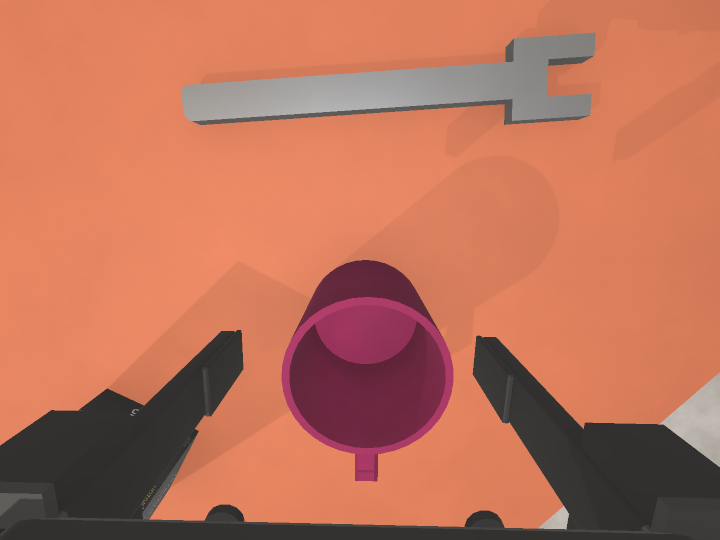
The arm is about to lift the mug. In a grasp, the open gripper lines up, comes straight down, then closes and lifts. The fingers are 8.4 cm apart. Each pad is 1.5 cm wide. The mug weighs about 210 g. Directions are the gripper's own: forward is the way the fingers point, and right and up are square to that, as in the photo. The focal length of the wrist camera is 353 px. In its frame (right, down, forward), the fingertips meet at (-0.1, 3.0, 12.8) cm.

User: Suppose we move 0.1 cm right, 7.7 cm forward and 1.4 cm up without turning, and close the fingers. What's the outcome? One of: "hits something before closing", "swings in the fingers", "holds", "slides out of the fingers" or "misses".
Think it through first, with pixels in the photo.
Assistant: Open fingertips: (288, 268) and (435, 271)
Their height above the table: 3.6 cm
Way in: clear.
The fingers overlap it by 5.2 cm from their tips.
They meet a corner or a slope.
That's too steep for friction to hold.
Answer: slides out of the fingers

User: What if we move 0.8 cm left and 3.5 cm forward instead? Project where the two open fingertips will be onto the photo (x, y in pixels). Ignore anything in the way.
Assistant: (249, 316) and (432, 321)

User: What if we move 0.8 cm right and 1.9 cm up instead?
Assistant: (262, 299) and (501, 304)

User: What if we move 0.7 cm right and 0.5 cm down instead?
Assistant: (261, 363) and (490, 368)

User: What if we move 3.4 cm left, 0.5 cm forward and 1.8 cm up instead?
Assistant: (152, 296) and (381, 301)

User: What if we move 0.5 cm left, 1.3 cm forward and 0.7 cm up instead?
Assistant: (241, 319) and (453, 324)

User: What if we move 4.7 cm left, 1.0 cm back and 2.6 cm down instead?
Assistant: (105, 426) and (343, 431)

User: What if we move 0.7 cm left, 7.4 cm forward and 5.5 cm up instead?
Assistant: (269, 194) and (426, 197)

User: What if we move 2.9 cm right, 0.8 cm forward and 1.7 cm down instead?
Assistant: (325, 381) and (537, 386)
